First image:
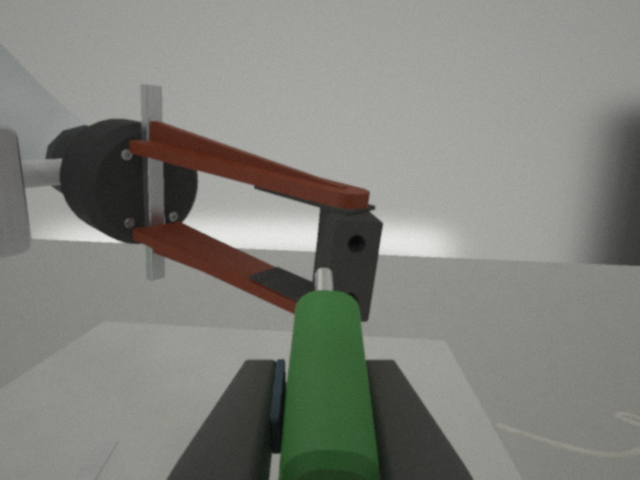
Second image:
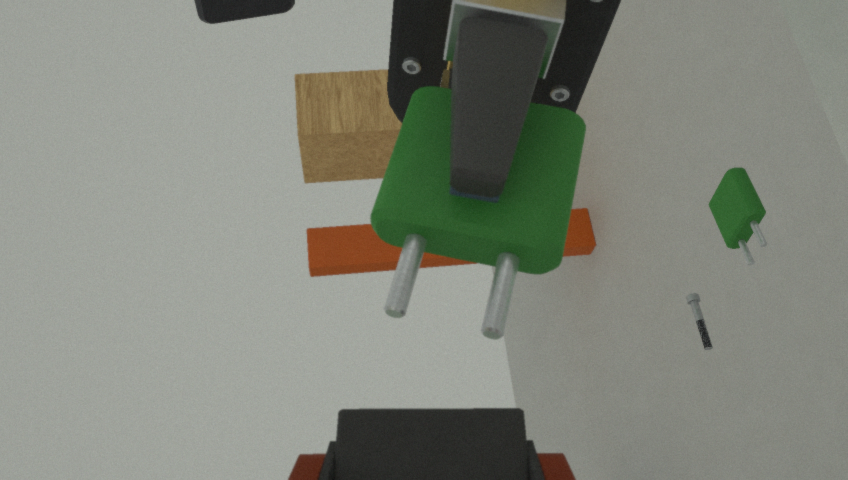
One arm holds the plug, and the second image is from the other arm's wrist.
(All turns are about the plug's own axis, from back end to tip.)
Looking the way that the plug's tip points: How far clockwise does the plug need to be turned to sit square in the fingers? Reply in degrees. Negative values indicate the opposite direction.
-7
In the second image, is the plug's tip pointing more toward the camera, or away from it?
Toward
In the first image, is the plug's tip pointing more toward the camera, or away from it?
Away
